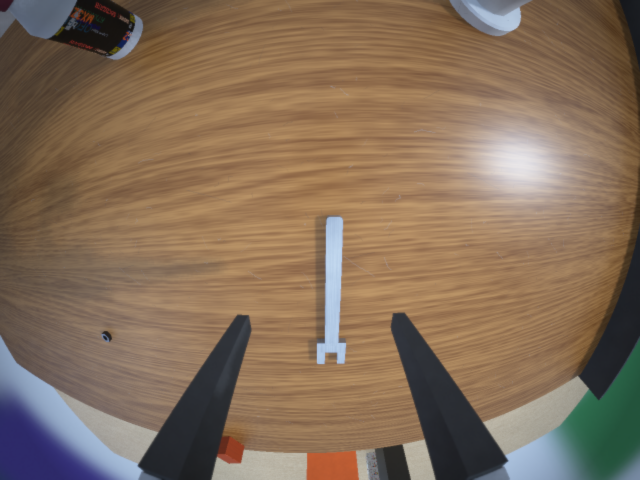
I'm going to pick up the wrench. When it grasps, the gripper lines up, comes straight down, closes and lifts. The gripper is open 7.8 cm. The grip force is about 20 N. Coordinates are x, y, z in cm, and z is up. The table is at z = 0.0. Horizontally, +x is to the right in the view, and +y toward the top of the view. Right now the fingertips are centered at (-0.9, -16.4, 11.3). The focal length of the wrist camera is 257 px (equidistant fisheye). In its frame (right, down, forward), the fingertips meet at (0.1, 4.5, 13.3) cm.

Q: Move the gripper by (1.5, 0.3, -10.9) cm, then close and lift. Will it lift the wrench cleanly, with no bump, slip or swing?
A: Yes.

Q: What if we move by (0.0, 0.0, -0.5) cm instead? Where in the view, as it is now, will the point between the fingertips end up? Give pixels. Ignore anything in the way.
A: (320, 317)

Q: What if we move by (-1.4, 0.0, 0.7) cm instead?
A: (293, 331)
